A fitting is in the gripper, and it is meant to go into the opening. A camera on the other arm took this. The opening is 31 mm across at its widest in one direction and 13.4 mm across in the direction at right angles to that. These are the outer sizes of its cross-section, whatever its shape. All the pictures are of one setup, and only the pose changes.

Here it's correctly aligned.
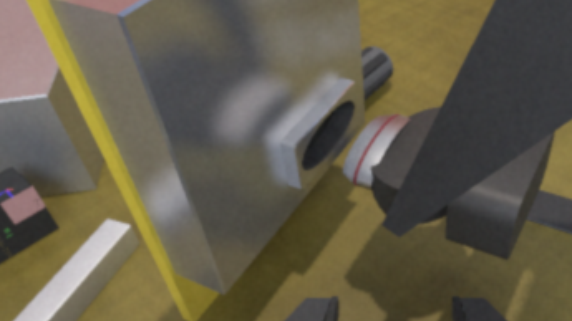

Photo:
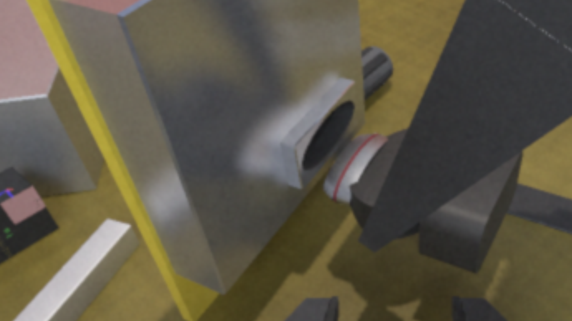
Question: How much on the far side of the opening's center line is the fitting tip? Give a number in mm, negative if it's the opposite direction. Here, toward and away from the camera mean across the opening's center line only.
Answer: 6.8
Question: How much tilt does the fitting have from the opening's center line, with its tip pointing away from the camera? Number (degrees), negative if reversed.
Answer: 0.0
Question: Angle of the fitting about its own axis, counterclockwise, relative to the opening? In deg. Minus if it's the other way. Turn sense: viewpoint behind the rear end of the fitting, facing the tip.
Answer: 0.0
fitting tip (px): (345, 162)
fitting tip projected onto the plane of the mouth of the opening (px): (332, 158)
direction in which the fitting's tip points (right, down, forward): [-0.89, -0.30, 0.34]

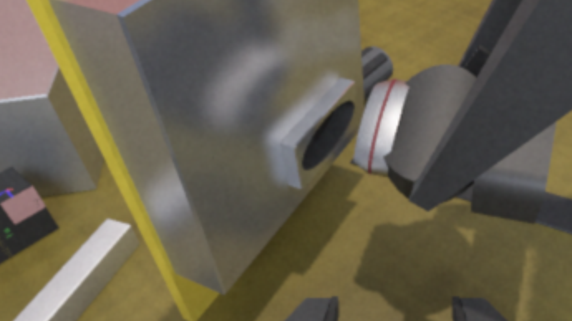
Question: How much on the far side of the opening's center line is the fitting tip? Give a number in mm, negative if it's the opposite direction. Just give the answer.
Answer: -5.9
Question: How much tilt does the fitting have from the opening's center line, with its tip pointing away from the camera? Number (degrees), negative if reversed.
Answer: -8.5
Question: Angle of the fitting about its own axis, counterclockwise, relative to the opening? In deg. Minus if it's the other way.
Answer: 18.9
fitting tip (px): (366, 122)
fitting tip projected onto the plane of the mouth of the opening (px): (326, 111)
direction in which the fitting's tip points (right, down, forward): [-0.96, -0.19, 0.21]

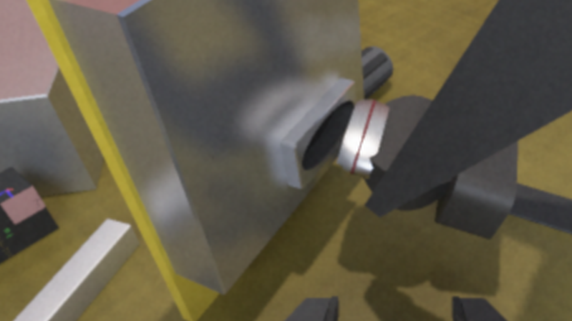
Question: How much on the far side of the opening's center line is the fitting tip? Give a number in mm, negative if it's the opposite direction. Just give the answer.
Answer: 2.1
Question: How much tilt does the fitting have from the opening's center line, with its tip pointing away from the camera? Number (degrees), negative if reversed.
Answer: -23.0
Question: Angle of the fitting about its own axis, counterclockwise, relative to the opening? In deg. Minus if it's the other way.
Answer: 0.0
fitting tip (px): (347, 130)
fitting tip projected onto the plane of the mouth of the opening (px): (334, 126)
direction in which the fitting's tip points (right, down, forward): [-0.95, -0.30, -0.05]

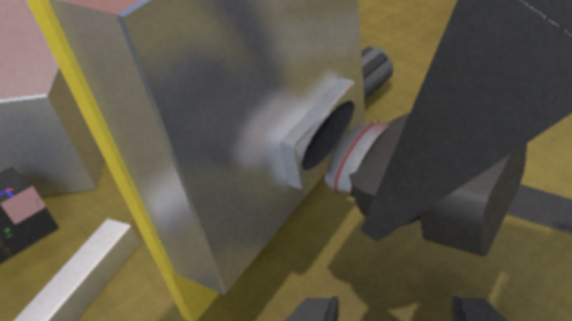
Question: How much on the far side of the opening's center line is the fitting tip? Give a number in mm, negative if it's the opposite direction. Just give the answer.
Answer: 4.0
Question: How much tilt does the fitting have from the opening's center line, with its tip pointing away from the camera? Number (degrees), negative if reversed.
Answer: 4.2
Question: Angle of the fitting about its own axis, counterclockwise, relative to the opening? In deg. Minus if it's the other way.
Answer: 3.0
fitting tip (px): (346, 152)
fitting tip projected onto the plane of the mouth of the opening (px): (331, 148)
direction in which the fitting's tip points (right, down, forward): [-0.88, -0.24, 0.42]
